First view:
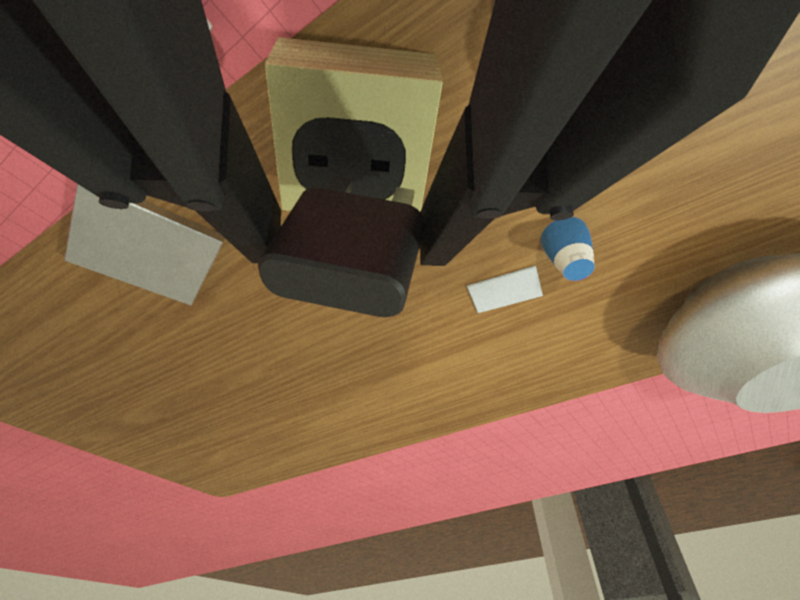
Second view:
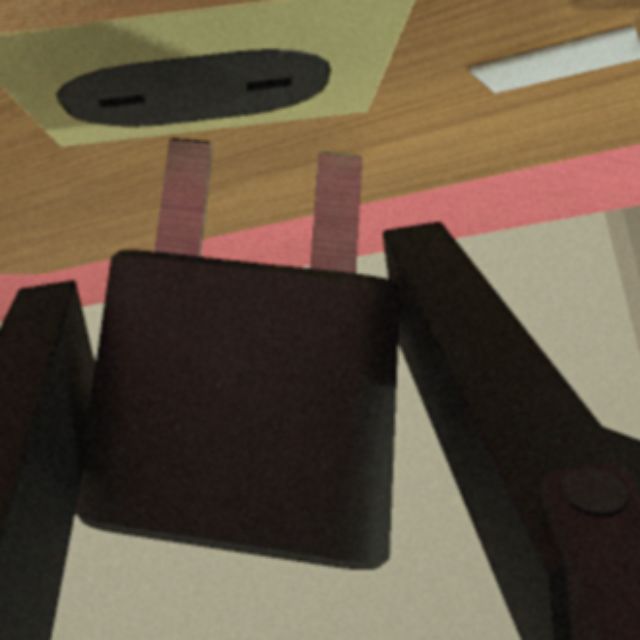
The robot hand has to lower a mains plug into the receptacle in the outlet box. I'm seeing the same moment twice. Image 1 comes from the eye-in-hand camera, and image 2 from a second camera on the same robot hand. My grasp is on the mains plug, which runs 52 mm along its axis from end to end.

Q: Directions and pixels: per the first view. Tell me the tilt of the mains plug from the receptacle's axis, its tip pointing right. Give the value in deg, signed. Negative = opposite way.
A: 12
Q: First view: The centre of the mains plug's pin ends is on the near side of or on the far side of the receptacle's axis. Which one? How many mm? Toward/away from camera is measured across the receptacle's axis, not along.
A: Far side, 2.9 mm
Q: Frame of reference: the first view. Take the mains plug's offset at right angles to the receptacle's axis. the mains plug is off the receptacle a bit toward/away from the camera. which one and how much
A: away, 2.9 mm
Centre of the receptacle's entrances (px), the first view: [349, 163]
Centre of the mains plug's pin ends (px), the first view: [374, 186]
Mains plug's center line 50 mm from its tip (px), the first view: [332, 284]
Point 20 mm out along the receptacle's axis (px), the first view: [345, 195]
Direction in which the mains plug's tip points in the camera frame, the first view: [0.19, -0.71, 0.68]
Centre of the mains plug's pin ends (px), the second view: [265, 148]
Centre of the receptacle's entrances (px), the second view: [195, 92]
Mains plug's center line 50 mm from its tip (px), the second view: [230, 521]
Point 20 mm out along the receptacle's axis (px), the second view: [208, 227]
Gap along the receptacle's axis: 8.8 mm
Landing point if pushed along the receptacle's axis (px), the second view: [257, 91]
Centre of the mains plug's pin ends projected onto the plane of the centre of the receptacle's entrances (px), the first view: [375, 173]
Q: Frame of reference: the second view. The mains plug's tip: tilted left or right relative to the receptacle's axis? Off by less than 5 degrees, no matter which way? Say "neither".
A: Right
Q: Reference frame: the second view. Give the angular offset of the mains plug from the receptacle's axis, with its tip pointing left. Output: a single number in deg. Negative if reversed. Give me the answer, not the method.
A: -12
